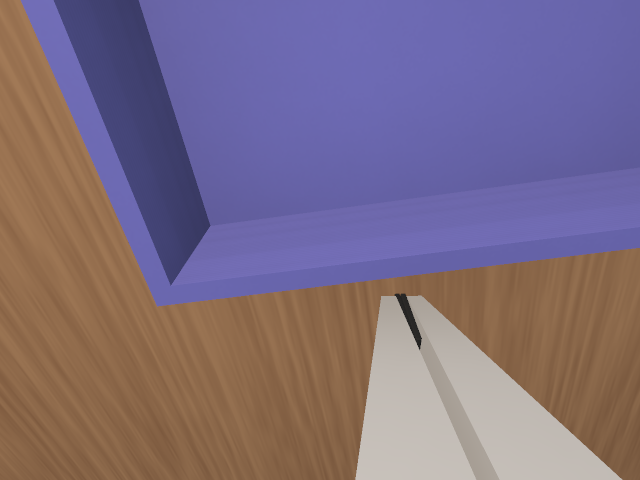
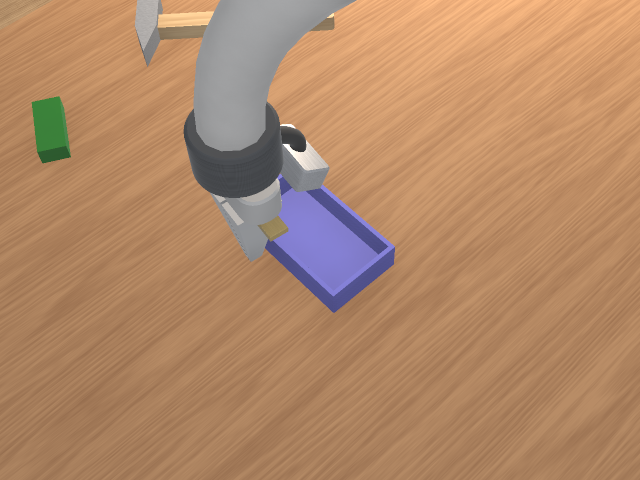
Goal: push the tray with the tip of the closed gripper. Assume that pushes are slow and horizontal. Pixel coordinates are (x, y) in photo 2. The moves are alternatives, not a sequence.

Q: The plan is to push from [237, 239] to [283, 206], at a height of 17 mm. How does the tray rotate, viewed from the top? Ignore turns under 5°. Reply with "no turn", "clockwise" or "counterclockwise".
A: clockwise

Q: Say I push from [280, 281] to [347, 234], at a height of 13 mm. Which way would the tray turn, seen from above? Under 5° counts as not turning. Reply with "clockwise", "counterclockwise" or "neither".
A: counterclockwise

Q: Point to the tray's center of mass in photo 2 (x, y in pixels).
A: [314, 237]

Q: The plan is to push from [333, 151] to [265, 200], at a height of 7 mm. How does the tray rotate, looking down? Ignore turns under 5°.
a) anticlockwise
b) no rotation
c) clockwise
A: a

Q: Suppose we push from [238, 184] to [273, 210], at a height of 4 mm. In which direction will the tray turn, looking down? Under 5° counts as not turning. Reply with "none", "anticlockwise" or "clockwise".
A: none

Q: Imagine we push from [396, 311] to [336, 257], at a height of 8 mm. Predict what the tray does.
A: It slides along with almost no turn.

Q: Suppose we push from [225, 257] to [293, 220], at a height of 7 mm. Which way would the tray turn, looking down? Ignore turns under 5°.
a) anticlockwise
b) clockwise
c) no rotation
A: b

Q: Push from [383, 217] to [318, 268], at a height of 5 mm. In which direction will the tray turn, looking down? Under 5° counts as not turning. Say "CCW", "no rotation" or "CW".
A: CW

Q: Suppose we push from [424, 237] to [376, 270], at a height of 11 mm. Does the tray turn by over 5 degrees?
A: Yes

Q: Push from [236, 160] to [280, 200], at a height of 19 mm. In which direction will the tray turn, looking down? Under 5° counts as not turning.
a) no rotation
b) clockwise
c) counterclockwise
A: a
